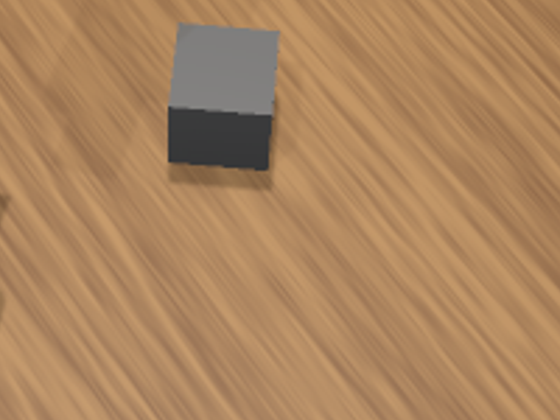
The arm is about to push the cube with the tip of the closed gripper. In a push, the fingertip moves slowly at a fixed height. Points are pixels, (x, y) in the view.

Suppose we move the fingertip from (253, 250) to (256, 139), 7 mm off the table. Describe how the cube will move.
It slides, and turns counterclockwise by about 45° (seen from above).
